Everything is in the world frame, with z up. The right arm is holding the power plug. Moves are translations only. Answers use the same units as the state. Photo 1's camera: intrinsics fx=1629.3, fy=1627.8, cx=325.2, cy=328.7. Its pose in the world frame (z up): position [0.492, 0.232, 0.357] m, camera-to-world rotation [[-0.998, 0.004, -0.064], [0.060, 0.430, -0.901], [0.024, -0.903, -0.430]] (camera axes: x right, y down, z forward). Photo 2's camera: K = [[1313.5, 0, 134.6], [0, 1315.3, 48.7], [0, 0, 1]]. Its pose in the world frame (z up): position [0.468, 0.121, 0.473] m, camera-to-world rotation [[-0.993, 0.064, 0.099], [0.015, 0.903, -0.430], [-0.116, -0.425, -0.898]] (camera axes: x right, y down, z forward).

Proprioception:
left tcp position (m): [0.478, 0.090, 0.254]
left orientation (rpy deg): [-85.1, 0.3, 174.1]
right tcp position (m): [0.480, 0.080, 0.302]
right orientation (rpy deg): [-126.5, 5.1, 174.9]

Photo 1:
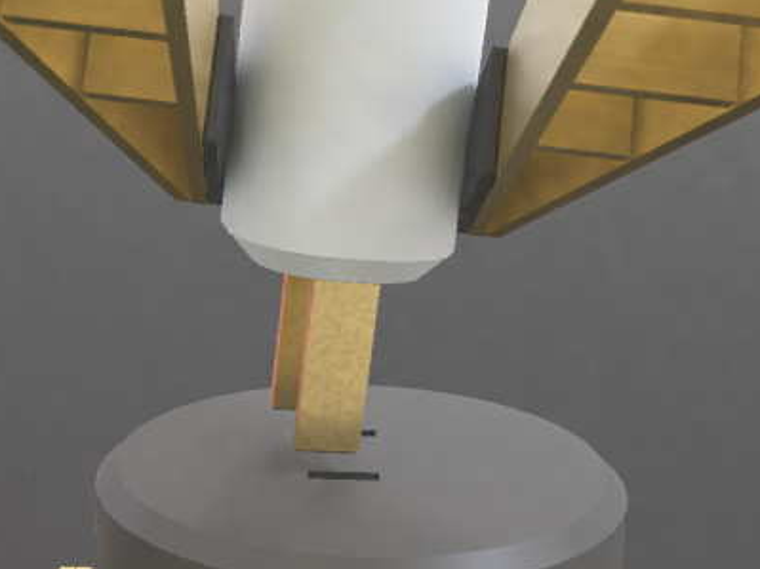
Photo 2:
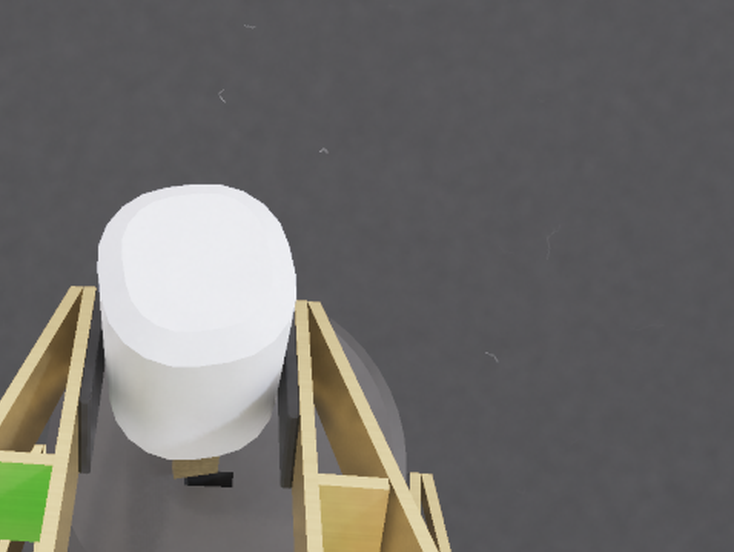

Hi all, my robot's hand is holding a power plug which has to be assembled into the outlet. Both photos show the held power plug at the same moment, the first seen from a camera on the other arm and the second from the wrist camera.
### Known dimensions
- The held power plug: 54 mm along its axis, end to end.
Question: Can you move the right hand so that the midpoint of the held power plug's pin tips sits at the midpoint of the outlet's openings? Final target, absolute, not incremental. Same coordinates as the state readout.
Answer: [0.477, 0.081, 0.300]
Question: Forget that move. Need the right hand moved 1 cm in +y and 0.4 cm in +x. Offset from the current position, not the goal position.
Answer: [0.004, 0.010, 0.000]
